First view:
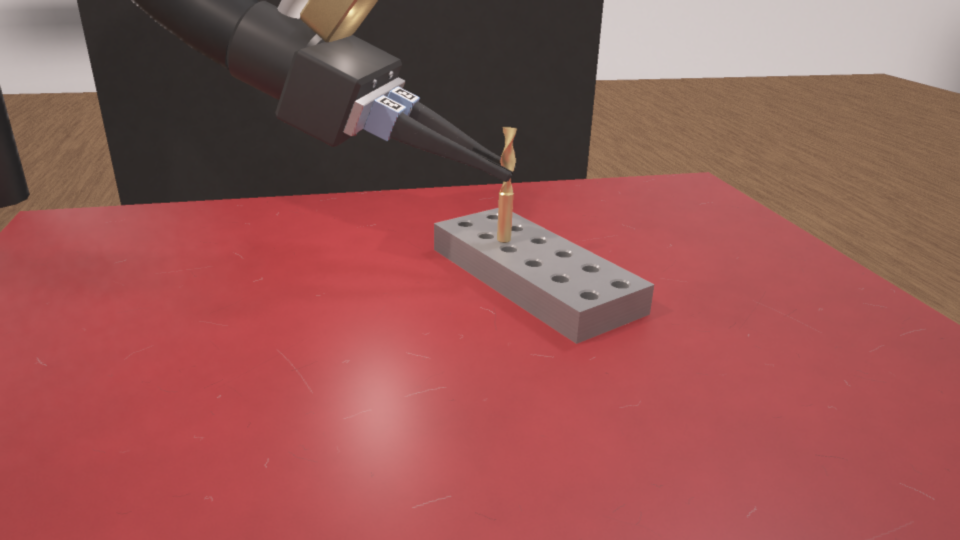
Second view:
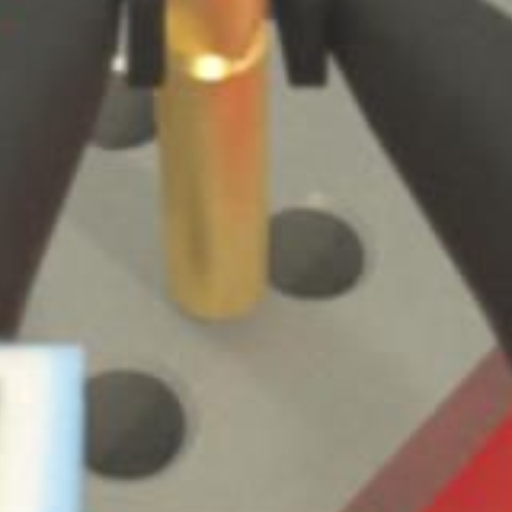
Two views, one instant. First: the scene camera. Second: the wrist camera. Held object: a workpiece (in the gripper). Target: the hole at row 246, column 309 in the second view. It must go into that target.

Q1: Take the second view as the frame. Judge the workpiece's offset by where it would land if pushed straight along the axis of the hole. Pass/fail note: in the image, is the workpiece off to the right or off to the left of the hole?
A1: Off to the left
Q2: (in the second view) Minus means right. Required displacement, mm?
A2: -8.1 mm
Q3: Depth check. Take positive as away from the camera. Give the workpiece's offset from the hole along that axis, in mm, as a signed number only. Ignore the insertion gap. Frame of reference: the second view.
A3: -6.4
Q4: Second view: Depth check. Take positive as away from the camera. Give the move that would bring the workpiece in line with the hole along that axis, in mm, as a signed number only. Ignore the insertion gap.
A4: +6.4
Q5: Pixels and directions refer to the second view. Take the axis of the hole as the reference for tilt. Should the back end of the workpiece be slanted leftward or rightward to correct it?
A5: It should be slanted rightward.
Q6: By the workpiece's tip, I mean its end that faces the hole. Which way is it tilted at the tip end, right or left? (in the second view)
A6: right
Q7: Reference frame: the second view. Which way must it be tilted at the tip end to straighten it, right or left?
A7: left
